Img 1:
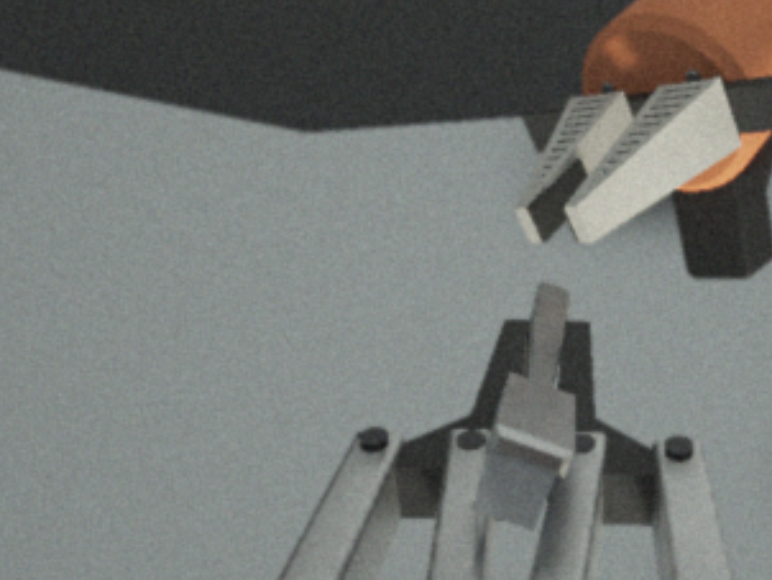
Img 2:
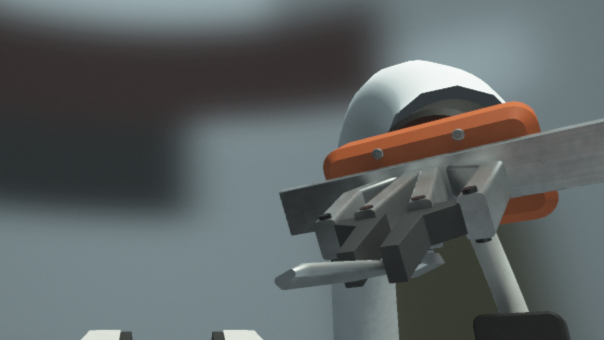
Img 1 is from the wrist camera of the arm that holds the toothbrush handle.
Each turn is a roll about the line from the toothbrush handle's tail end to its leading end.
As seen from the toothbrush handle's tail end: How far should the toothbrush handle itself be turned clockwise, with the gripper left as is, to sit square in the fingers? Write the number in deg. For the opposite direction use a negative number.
-20

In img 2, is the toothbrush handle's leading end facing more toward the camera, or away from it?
Toward

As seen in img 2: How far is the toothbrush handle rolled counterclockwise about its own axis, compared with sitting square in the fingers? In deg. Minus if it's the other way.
20

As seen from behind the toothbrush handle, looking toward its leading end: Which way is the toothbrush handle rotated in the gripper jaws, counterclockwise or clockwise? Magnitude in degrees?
Clockwise, 20°

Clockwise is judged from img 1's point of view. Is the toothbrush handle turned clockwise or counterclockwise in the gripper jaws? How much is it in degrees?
Clockwise, 20°
